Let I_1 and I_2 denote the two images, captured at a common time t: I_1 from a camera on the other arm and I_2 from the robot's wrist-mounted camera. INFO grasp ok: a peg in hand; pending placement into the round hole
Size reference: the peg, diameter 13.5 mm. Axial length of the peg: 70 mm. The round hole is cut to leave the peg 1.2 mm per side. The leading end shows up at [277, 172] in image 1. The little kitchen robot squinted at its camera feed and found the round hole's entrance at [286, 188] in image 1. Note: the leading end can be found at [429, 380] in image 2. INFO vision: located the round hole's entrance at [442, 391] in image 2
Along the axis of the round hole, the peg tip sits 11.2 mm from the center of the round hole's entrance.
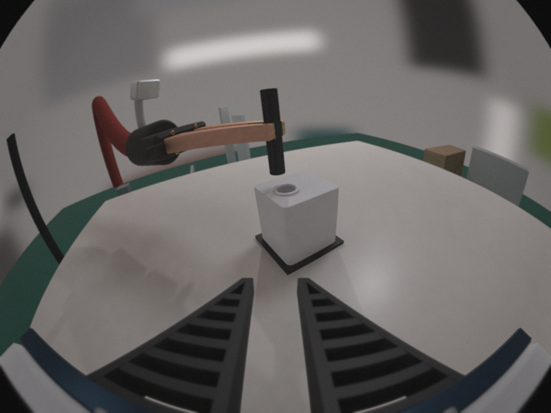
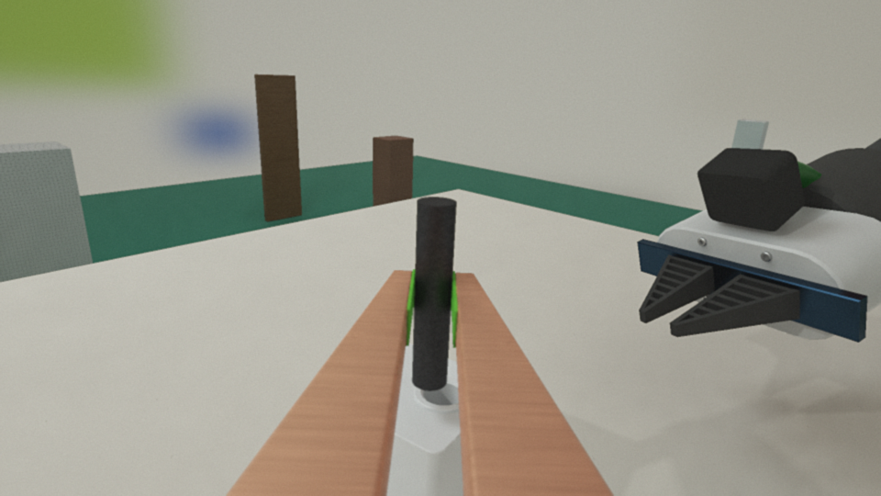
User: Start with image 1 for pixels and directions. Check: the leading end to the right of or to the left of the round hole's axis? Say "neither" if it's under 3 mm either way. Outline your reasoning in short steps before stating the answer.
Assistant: Leading end at [277, 172], round hole at [286, 188]
Gap along the axis ≈ 11.2 mm
Pushed straight in, it lands at [278, 184]
Its miss has a component of 6.8 px left
Scale that way ≈ 1.17 px/mm
Offset = 6.8 / 1.17 = 5.8 mm
Answer: Left

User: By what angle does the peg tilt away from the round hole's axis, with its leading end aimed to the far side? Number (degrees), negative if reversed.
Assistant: 0

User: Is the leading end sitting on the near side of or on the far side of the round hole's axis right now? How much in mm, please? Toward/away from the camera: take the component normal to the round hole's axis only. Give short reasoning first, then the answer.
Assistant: Image 1: leading end at [277, 172], round hole at [286, 188]
Image 2: leading end at [429, 380], round hole at [442, 391]
Let g be the gap along the axis, d the offset away from image 1's camera, and s the offset to the right in image 1
s ≈ -5.8 mm
In image 1 it looks 13.9 mm out along the axis: 0.91 g + 0.41 d + 0.01 s = 13.9
In image 2 it looks -5.2 mm across the axis (right is positive): -0.88 d - 0.47 s = -5.2
Solving: g = 11.3 mm, d = 9.0 mm
Answer: 9.0 mm to the far side
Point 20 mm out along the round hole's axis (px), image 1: [283, 165]
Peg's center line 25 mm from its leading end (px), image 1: [274, 144]
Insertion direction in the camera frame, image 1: [0.10, 0.87, 0.49]
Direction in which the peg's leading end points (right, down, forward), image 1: [0.10, 0.87, 0.49]
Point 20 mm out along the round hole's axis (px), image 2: [444, 348]
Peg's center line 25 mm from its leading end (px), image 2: [431, 321]
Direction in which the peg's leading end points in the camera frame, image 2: [-0.04, 0.94, 0.33]
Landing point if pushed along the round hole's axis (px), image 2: [428, 405]
